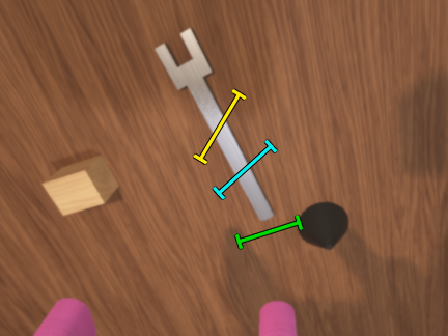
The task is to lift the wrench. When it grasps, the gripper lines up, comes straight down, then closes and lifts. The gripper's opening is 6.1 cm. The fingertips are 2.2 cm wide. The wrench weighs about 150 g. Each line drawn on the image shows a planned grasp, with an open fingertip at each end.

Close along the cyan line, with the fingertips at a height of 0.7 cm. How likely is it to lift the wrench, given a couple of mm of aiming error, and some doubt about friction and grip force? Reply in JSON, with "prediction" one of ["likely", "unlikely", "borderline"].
{"prediction": "unlikely"}
